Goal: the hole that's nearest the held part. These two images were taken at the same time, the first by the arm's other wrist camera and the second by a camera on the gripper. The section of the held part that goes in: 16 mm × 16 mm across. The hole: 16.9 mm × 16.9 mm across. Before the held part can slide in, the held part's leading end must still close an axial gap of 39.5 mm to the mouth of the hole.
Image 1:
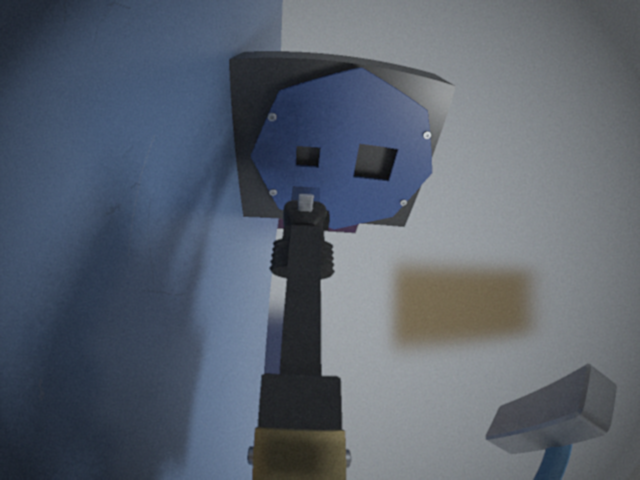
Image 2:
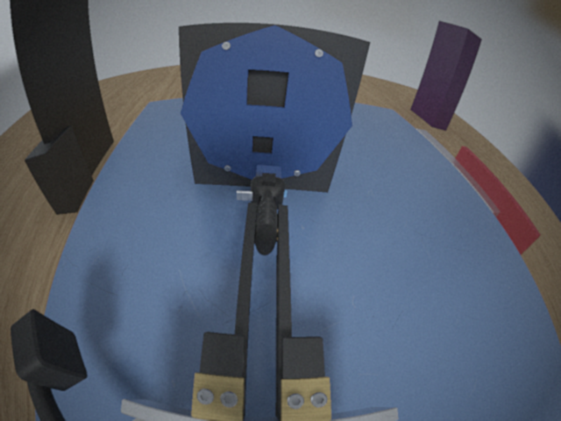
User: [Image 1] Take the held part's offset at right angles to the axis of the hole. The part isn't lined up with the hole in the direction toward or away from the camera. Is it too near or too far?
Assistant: Too far
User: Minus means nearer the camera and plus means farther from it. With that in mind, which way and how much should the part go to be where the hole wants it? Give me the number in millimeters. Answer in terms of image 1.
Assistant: -5.8 mm
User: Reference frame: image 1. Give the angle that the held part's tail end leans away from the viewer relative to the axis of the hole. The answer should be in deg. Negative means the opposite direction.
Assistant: 0.0
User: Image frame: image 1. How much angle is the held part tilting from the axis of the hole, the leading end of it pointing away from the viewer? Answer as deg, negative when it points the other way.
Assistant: 0.0
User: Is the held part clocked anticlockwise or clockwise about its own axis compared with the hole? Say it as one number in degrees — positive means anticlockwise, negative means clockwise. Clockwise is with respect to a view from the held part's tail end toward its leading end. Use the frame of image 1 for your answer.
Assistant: 0.0
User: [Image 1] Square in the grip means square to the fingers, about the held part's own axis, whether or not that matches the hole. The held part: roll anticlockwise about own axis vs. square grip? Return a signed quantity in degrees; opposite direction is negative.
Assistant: 0.0
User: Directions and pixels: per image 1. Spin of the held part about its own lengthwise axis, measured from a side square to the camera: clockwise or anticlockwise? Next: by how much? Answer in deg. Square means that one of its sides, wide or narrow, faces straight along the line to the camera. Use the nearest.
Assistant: Clockwise, 0.8 degrees
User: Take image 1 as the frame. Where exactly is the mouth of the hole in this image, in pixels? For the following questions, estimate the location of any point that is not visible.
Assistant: (307, 157)
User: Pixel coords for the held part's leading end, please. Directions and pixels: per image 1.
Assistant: (305, 197)
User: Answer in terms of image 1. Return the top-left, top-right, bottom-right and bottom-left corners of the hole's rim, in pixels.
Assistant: (296, 145), (320, 147), (318, 167), (295, 166)
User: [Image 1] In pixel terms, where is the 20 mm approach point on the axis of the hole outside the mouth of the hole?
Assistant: (306, 171)
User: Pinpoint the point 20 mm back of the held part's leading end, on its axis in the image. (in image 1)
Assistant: (304, 219)
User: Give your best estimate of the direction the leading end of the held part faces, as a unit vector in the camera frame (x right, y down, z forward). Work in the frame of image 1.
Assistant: [0.00, -0.76, 0.66]
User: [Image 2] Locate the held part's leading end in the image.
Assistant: (268, 174)
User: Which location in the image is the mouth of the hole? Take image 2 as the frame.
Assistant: (262, 145)
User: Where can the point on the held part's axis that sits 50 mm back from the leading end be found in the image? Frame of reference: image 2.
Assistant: (265, 231)
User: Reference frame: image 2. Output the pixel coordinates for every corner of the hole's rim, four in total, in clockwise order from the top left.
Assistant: (252, 135), (273, 137), (271, 154), (251, 153)
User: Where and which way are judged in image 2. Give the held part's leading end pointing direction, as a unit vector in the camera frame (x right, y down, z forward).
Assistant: [-0.01, -0.75, 0.66]
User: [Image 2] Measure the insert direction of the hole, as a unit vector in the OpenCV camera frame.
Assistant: [-0.01, -0.75, 0.66]
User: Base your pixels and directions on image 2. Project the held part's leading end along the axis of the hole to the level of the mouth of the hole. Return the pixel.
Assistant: (269, 145)
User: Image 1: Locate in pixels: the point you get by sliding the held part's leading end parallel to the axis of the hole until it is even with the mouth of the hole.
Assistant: (307, 164)
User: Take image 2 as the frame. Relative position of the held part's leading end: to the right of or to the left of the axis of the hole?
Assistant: Right
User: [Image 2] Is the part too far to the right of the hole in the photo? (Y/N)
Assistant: Y
